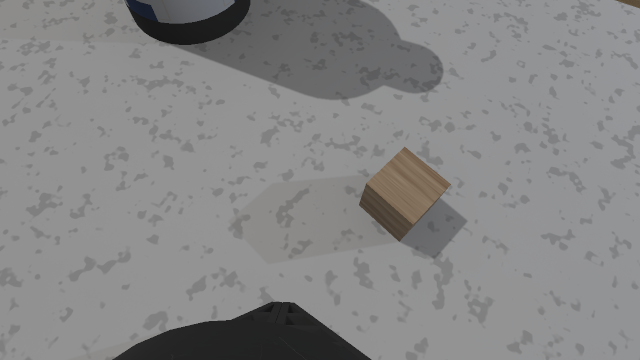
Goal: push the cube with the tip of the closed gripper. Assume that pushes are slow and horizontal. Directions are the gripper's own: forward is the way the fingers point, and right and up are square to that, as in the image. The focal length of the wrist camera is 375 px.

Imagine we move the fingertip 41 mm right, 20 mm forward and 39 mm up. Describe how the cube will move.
It slides along with almost no turn.

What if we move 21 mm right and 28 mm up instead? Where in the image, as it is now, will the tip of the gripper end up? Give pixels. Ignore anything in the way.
(342, 241)

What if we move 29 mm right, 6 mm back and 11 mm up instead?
(365, 293)
